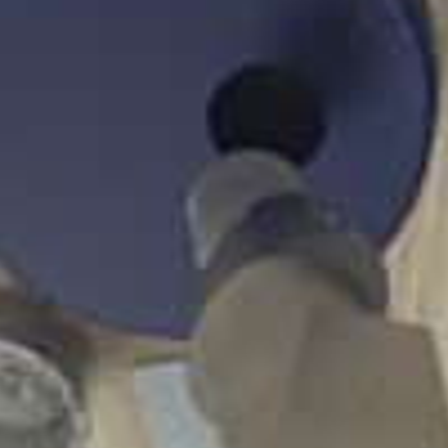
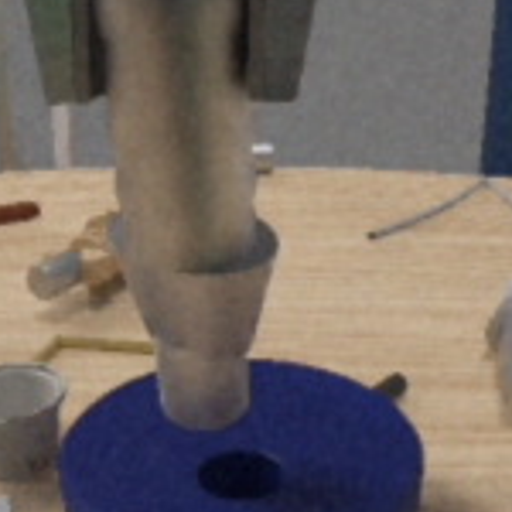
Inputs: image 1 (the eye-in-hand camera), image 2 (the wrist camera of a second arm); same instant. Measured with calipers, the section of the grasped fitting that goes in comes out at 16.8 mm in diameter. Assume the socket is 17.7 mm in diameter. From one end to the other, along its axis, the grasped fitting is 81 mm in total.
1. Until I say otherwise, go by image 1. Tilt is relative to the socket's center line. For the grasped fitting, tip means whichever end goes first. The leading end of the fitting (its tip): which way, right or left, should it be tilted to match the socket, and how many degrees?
Right, 15°
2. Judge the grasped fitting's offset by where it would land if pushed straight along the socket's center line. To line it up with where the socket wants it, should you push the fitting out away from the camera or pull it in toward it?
Pull in
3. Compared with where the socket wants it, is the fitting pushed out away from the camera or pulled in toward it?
Pushed out
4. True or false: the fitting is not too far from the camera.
False
